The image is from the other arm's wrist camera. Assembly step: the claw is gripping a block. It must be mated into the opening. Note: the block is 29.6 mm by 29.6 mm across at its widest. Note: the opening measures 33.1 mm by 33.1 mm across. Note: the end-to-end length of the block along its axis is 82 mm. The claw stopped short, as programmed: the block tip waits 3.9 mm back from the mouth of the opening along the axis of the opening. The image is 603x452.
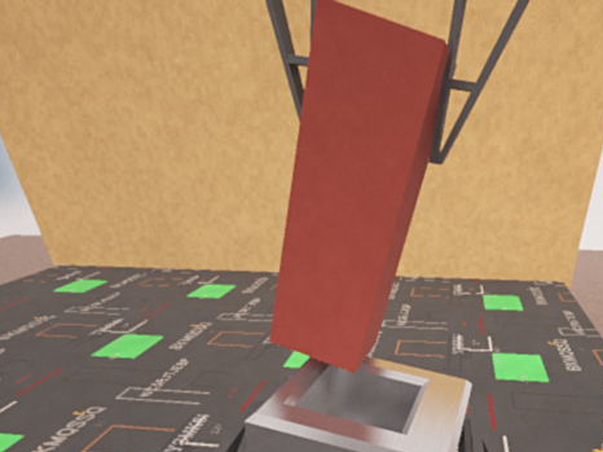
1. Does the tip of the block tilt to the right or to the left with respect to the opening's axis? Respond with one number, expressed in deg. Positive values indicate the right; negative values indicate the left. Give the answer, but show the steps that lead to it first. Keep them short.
Tip at (326, 343)
50 mm back along its center line: (362, 181)
If it were straight, that would be at (335, 175)
The difference has a component of 26.6 px to the right
At about 3.56 px/mm, that's 26.6 / 3.56 = 7.5 mm
Its tail end leans asin(7.5 / 50) = 9° that way, so its tip points to the left
Final answer: -9
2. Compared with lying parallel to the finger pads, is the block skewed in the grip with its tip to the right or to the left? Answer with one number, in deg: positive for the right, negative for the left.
-8
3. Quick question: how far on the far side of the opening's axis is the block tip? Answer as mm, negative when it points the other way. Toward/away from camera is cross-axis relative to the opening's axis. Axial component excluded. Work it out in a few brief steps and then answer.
Tip at (326, 343), opening at (362, 390)
Gap along the axis ≈ 3.9 mm
Pushed straight in, it lands at (325, 353)
Its miss has a component of 32.6 px further from the camera
Scale that way ≈ 1.36 px/mm
Offset = 32.6 / 1.36 = 24.0 mm
Final answer: 24.0
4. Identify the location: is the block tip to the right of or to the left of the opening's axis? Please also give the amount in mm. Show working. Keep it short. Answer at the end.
Tip at (326, 343), opening at (362, 390)
Gap along the axis ≈ 3.9 mm
Pushed straight in, it lands at (325, 353)
Its miss has a component of 39.7 px to the left
Scale that way ≈ 2.99 px/mm
Offset = 39.7 / 2.99 = 13.3 mm
Final answer: Left, 13.3 mm
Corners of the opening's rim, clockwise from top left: (331, 358), (423, 380), (401, 429), (292, 401)
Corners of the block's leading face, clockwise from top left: (269, 342), (302, 316), (375, 344), (354, 373)
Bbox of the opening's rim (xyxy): [292, 358, 423, 429]
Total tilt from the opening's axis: 9 deg
